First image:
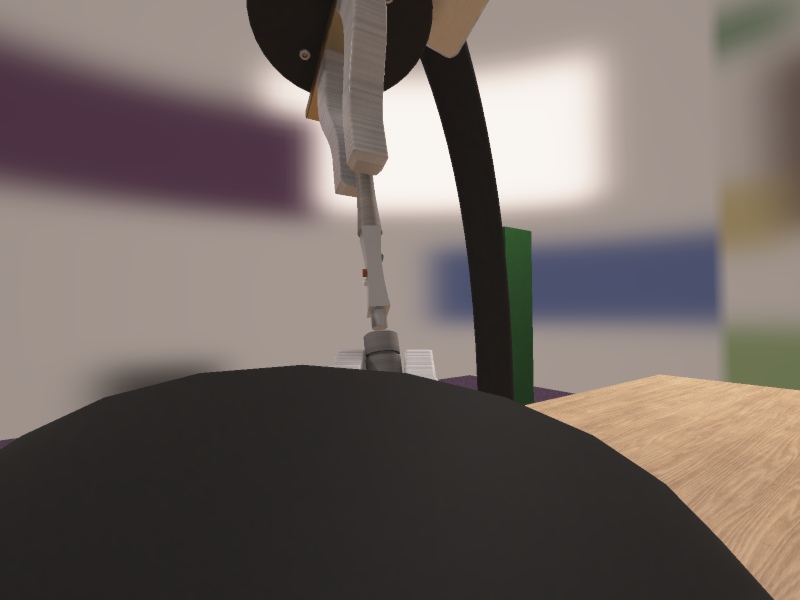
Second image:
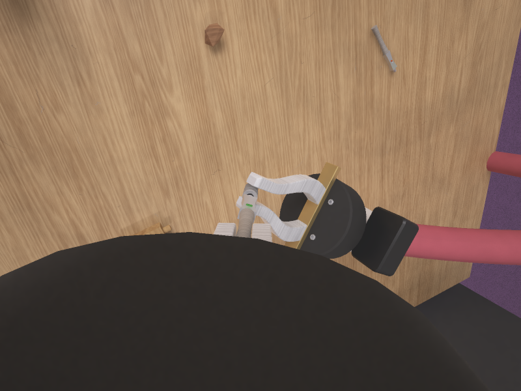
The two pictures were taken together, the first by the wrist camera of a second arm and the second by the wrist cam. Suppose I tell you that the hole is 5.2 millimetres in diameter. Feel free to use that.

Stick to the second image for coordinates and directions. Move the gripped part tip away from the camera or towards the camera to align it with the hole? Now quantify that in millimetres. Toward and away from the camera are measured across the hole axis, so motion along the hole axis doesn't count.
0.0 mm
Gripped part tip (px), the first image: [379, 327]
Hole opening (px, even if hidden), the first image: [380, 334]
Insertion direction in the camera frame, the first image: [0.13, 0.91, -0.39]
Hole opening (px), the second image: [249, 197]
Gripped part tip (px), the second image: [249, 198]
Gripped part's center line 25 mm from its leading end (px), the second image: [247, 210]
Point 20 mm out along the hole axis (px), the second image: [248, 206]
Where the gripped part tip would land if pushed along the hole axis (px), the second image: [249, 197]
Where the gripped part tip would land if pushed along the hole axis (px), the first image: [380, 334]
